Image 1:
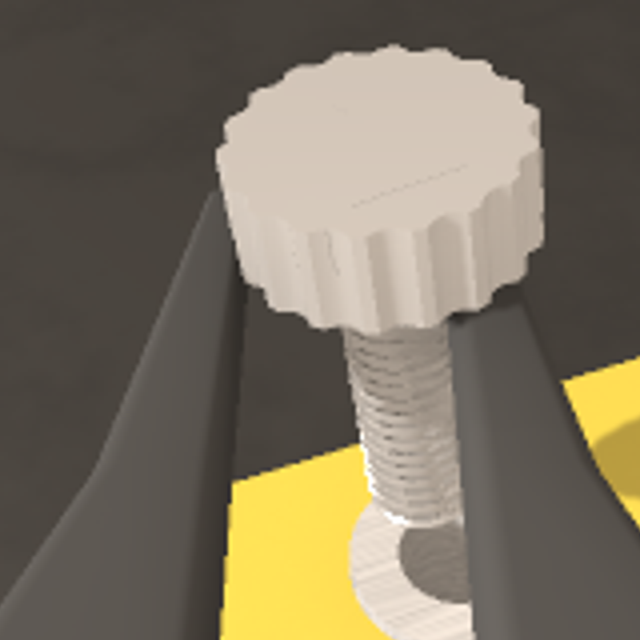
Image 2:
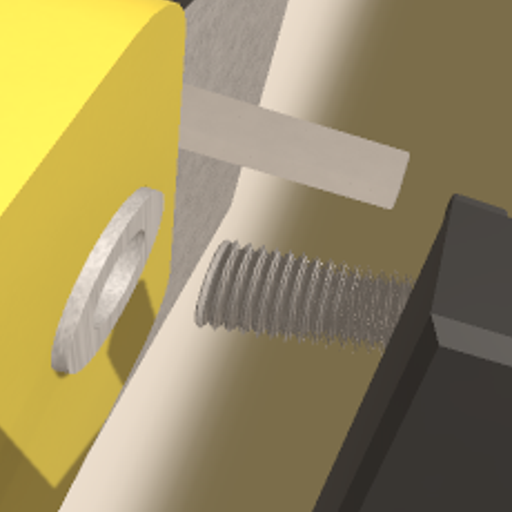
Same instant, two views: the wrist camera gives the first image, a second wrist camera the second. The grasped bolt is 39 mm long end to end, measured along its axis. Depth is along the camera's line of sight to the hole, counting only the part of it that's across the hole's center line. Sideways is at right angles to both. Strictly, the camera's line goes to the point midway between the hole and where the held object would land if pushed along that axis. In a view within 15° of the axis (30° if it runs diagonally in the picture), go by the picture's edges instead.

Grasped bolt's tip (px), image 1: [423, 487]
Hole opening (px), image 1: [457, 552]
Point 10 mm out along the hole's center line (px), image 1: [459, 483]
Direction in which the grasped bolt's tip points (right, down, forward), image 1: [0.13, 0.80, 0.58]
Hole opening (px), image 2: [120, 278]
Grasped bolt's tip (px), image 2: [210, 281]
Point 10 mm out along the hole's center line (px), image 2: [207, 300]
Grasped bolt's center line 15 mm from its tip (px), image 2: [340, 304]
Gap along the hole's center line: 0.98 cm
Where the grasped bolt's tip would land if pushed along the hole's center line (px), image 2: [124, 258]
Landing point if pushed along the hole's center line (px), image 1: [423, 555]

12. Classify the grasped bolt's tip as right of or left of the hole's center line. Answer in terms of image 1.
Left

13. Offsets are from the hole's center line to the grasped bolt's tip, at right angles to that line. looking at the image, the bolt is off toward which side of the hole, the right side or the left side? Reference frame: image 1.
the left side

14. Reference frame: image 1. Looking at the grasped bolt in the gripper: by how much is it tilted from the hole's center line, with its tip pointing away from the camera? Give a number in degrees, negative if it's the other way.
-1

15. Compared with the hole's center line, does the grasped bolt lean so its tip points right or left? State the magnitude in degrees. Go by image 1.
5° right

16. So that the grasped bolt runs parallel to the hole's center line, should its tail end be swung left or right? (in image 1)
Right
